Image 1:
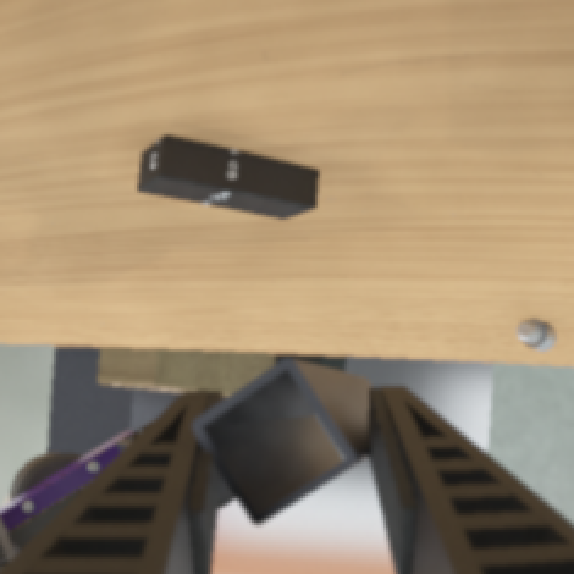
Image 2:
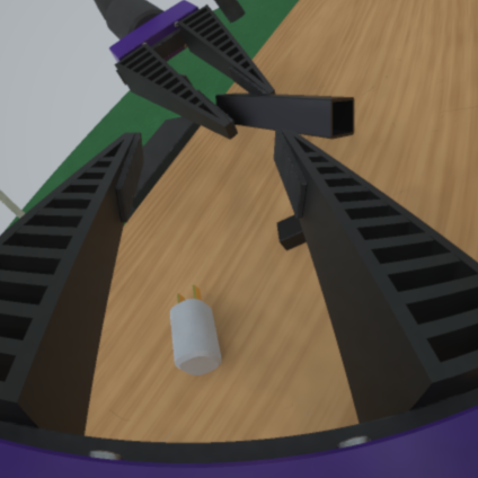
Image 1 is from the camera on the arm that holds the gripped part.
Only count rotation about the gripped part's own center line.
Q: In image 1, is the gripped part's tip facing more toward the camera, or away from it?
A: Away
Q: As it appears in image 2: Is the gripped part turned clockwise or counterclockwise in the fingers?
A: Clockwise
